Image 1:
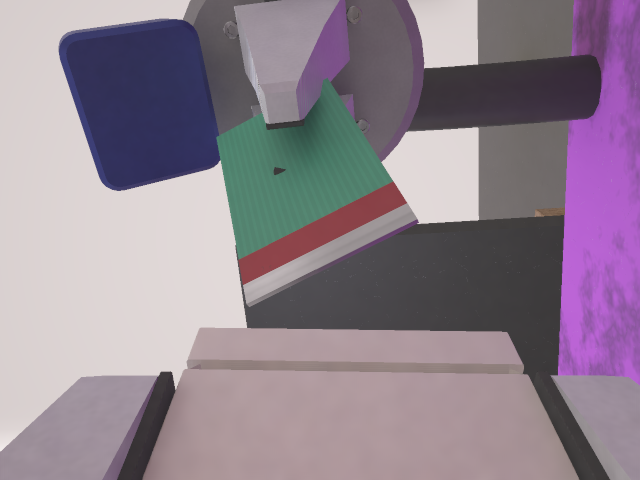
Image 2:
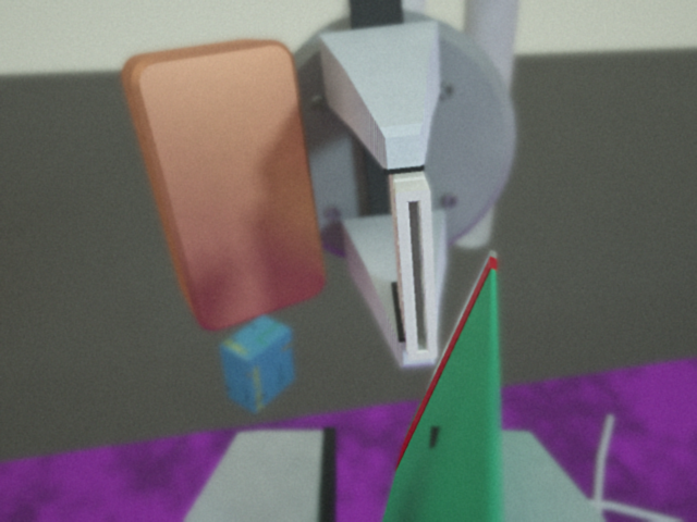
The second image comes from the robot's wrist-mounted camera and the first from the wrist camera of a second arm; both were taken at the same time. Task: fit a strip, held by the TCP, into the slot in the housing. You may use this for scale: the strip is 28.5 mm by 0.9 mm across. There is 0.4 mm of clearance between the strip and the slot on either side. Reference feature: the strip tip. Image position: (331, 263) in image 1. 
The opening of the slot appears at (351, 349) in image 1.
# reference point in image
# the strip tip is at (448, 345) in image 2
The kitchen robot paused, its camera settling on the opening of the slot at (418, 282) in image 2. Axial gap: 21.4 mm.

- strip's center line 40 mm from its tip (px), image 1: (281, 134)
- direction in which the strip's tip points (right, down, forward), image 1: [0.24, 0.63, -0.74]
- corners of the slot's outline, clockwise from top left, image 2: (408, 203), (418, 201), (427, 350), (418, 351)
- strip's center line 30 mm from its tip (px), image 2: (421, 482)
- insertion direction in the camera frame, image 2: [0.00, -0.46, 0.89]
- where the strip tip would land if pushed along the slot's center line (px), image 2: (428, 269)
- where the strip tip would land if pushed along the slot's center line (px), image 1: (331, 362)
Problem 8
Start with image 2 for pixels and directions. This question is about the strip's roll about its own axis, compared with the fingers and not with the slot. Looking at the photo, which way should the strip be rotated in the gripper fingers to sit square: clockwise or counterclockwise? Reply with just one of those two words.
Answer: counterclockwise
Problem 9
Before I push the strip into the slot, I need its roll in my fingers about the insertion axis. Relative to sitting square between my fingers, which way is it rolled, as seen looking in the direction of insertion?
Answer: Clockwise
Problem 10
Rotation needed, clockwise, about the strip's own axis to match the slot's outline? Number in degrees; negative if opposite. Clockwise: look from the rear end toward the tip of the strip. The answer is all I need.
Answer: -25
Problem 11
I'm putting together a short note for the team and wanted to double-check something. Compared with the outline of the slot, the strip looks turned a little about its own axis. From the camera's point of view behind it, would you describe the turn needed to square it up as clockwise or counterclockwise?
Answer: Counterclockwise
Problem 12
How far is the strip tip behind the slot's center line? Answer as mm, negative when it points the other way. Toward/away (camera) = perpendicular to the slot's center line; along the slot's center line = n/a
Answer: -2
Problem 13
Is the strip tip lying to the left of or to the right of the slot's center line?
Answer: right
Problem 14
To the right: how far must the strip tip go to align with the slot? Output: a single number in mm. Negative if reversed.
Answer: -2
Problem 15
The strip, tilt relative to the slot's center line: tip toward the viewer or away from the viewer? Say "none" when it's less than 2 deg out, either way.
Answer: away
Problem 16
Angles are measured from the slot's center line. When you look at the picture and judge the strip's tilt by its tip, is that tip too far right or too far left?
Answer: The tip is too far right.
